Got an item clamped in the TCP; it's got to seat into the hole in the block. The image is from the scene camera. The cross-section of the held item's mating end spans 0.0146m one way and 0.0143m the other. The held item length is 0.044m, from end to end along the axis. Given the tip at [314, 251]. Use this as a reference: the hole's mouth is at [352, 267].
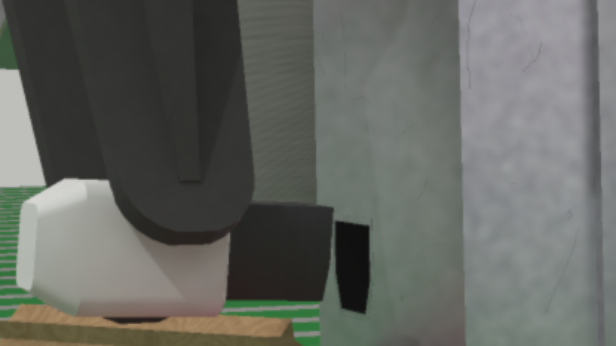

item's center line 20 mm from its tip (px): [188, 248]
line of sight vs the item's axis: 69 degrees
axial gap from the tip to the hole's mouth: 16.8 mm
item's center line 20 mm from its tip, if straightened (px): [189, 261]
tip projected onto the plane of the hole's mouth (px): [413, 243]
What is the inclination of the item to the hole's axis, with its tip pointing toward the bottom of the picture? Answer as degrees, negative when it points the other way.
5
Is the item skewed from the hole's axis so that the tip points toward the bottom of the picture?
yes
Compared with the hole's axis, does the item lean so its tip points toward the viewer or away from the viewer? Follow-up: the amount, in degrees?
toward, 1 degree
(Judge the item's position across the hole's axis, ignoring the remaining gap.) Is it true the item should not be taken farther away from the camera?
No
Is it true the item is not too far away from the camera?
Yes
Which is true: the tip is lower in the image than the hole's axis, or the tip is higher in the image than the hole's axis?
higher
